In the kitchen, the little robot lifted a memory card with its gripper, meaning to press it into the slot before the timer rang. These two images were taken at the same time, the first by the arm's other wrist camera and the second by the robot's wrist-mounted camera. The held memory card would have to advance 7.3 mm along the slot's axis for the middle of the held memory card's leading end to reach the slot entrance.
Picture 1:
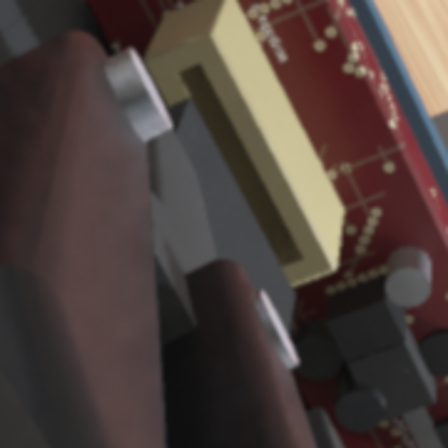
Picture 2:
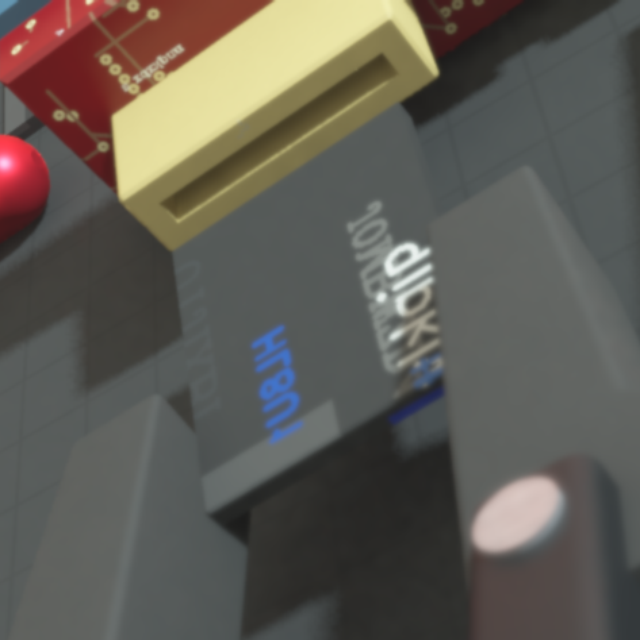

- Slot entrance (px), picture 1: (241, 168)
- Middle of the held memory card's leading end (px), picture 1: (235, 201)
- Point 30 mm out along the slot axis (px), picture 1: (200, 316)
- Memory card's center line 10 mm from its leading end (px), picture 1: (222, 248)
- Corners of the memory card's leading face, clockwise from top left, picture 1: (171, 104), (190, 96), (295, 292), (277, 299)
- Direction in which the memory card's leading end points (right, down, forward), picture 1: [0.22, -0.34, 0.91]
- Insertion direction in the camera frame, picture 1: [0.22, -0.34, 0.91]
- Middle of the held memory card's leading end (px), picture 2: (288, 184)
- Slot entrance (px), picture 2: (276, 140)
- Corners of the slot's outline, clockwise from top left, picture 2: (158, 203), (382, 52), (399, 74), (178, 222)
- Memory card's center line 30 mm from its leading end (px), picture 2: (343, 422)
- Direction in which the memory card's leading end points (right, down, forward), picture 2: [-0.14, -0.67, 0.73]
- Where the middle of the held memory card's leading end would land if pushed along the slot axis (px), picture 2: (277, 137)
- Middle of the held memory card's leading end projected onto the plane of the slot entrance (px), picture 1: (243, 169)

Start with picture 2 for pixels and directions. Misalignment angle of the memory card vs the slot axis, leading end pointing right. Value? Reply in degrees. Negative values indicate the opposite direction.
0

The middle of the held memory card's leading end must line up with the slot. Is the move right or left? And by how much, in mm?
Left, 0.2 mm
